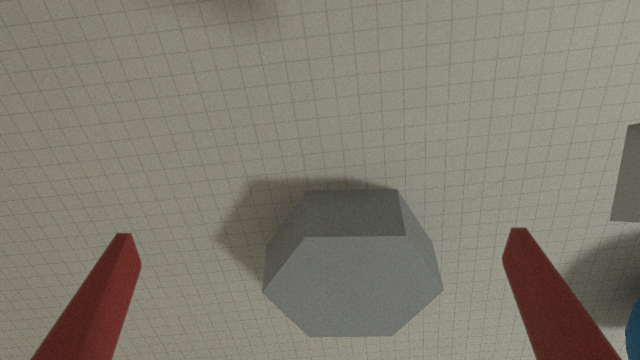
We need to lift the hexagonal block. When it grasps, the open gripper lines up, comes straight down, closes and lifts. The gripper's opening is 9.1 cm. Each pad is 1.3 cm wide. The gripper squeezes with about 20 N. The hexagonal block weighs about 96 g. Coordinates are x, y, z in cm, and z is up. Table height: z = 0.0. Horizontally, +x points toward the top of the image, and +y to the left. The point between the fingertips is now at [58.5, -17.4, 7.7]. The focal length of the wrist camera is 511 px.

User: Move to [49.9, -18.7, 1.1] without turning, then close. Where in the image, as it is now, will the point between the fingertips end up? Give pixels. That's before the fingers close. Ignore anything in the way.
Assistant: [347, 265]

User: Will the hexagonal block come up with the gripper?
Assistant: Yes.
